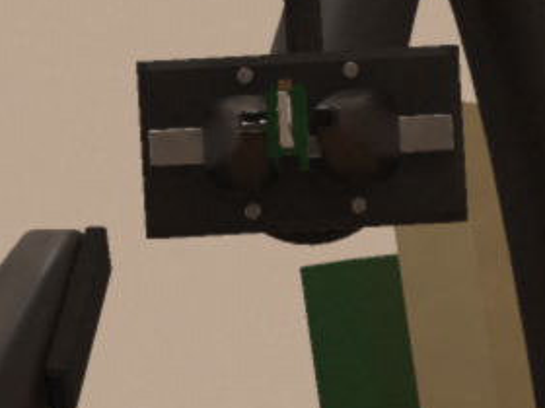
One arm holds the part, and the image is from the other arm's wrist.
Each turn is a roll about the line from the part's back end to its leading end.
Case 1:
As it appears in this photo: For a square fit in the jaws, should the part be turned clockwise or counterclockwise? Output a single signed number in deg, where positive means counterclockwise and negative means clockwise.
0
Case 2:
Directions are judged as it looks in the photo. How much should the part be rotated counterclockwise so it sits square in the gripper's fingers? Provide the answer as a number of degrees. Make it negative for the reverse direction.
0
